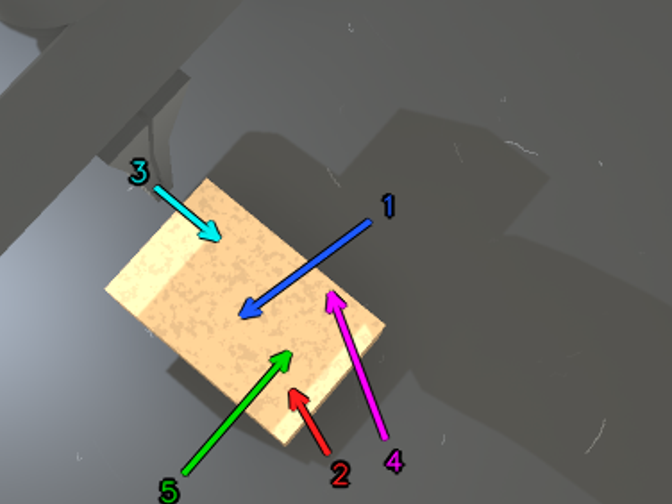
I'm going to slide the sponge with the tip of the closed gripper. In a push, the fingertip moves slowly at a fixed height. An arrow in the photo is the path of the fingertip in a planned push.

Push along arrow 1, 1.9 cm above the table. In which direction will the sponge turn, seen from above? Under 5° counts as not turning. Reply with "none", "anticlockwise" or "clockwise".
none
